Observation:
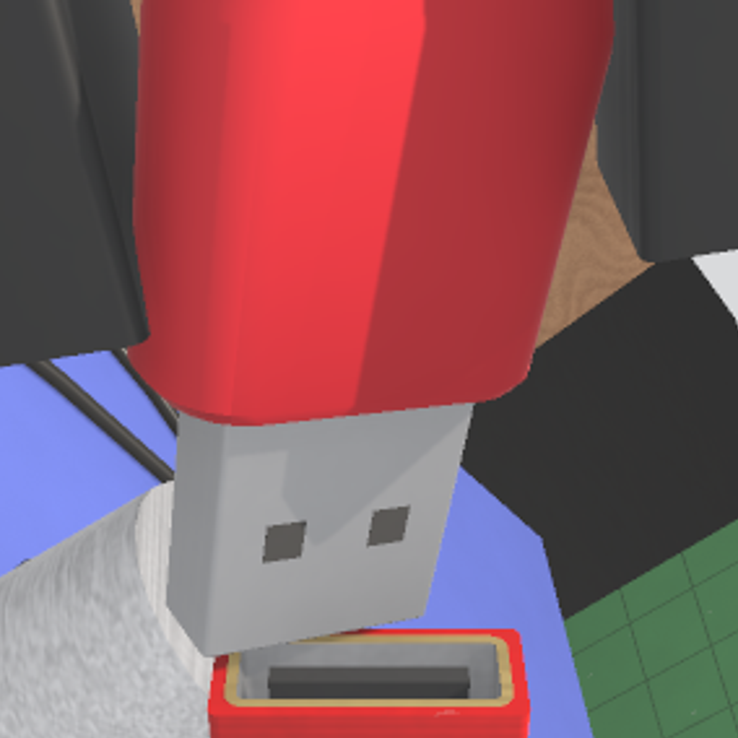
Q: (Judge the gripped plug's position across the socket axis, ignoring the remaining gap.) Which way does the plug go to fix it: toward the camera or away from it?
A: Toward the camera, 3.3 mm.
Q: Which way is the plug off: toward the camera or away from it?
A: Away from the camera, 3.3 mm.
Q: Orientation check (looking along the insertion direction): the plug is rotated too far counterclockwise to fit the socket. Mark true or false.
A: True
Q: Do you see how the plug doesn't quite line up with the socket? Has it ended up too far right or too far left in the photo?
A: It's ended up too far left.
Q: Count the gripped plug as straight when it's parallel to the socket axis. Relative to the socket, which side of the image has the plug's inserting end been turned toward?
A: Left
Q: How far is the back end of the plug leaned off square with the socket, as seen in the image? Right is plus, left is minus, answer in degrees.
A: 10°
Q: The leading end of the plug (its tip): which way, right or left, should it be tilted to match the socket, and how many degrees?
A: Right, 10°
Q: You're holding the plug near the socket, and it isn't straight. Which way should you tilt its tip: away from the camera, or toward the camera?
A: toward
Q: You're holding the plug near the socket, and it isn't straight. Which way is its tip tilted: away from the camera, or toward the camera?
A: away
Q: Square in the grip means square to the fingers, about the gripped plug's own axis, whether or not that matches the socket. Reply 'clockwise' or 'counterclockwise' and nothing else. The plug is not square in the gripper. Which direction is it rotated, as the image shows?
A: counterclockwise
